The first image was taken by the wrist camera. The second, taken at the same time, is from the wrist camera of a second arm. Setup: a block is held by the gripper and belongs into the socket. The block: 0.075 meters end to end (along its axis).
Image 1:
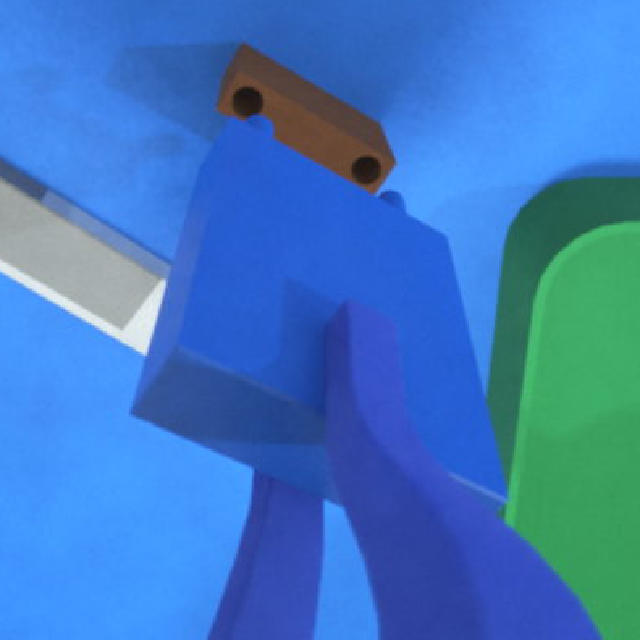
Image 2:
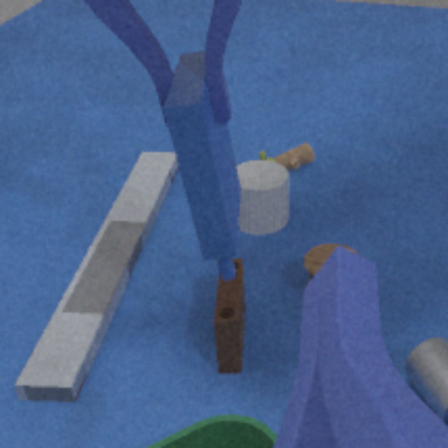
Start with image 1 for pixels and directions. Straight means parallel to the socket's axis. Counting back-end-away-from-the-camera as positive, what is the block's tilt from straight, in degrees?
6 degrees
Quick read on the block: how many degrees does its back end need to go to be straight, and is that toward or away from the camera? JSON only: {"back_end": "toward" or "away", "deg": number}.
{"back_end": "toward", "deg": 6}
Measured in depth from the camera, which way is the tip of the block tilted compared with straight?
Toward the camera
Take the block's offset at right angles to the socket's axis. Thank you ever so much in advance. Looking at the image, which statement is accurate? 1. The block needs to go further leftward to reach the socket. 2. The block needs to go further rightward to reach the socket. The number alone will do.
1
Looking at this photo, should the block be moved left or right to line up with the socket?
It should be moved left.
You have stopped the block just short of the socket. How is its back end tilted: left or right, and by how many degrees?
Left, 4°
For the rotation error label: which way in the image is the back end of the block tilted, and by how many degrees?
Left, 4°
